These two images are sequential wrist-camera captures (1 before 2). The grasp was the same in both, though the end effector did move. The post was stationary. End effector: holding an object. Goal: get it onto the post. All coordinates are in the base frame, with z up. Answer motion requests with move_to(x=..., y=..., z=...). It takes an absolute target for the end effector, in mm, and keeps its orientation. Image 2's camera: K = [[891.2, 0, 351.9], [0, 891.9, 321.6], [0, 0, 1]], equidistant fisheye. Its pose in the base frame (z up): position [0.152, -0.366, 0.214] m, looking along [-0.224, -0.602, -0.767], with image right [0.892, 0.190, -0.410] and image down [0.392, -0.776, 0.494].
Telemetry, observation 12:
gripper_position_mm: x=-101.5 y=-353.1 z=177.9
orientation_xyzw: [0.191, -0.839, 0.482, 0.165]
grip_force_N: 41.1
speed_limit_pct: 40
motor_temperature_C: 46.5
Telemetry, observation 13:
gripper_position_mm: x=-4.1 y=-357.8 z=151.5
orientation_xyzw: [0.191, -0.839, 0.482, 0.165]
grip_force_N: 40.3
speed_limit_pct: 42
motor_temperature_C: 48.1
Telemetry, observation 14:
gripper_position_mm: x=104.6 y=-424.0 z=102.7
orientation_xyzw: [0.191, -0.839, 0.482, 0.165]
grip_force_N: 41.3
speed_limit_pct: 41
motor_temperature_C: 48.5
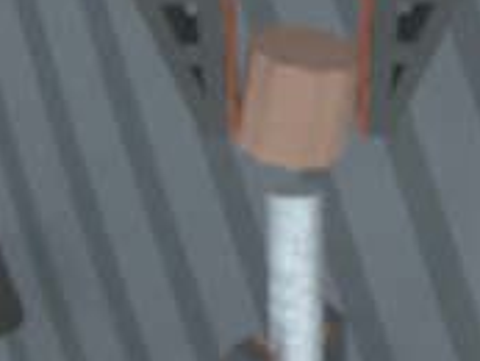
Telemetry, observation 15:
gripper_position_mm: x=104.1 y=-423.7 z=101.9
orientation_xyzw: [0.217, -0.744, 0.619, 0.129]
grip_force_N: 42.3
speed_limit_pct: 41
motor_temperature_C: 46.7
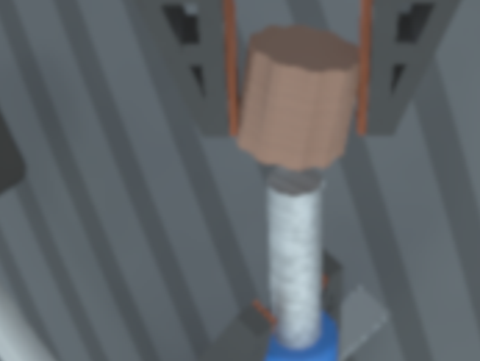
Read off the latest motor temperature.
46.7 C

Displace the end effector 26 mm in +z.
move_to(x=104.1, y=-423.7, z=127.9)

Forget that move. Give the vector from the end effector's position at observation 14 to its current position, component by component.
x=-0.5 y=0.3 z=-0.8
